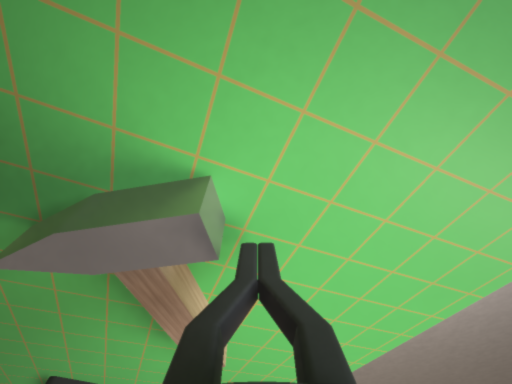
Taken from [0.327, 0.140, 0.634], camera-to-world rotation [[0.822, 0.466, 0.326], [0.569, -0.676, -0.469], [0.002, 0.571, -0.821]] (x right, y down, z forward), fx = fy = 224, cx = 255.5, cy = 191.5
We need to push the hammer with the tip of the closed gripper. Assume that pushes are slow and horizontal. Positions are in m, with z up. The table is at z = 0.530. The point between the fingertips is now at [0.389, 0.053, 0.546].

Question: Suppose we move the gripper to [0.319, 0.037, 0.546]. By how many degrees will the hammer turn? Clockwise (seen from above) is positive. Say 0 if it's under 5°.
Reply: -23
